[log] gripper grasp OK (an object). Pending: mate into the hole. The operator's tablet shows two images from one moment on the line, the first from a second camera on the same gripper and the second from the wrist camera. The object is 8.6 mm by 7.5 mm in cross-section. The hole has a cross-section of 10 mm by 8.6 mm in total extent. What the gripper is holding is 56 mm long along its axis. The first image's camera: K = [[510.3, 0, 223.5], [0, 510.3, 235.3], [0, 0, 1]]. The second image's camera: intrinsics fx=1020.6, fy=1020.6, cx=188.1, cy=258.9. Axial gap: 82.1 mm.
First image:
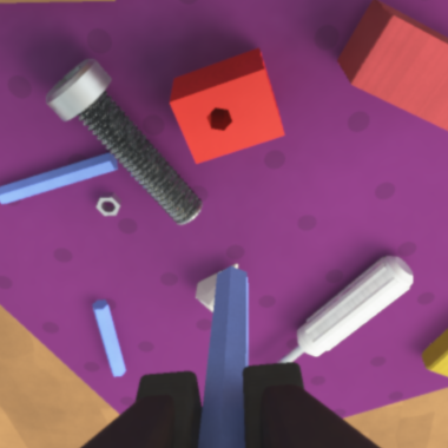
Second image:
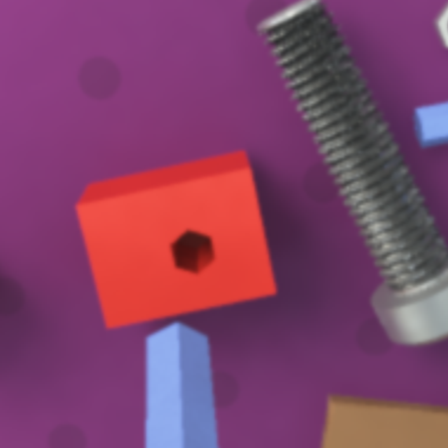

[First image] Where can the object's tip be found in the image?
[232, 280]
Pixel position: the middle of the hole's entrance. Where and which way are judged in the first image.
[219, 119]
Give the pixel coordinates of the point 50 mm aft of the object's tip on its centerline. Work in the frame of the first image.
[224, 438]
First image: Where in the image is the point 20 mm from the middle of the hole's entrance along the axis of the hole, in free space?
[220, 143]
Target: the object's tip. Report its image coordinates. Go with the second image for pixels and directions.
[177, 352]
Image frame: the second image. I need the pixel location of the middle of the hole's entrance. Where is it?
[192, 252]
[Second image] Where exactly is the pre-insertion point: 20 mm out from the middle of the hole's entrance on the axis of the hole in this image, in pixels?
[192, 277]
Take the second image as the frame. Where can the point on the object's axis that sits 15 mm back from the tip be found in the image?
[180, 419]
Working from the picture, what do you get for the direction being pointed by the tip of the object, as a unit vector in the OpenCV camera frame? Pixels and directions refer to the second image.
[-0.03, -0.43, 0.90]
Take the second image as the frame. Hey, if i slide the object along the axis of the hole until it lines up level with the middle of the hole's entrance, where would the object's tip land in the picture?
[184, 217]
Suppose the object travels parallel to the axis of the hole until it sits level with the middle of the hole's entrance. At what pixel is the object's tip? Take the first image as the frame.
[226, 136]
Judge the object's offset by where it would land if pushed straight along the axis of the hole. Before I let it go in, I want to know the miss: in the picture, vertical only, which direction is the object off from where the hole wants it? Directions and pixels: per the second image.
Up
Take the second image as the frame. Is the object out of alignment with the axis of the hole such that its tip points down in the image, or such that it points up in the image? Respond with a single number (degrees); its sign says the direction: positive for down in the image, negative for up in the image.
-11
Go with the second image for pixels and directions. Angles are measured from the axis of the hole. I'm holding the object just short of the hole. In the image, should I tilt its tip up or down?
Down
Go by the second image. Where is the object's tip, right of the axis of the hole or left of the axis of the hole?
Left
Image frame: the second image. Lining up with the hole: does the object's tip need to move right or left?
Right
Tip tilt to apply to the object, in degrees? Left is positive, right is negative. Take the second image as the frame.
-2°
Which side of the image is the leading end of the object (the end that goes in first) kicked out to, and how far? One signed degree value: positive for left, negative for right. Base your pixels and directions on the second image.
2°
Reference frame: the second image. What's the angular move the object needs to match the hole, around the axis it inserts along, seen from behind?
13 degrees counterclockwise
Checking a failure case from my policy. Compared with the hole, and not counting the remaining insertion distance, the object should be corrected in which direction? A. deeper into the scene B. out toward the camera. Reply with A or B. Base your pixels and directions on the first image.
B
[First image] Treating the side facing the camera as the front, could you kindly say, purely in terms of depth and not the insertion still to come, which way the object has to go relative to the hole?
Toward the front
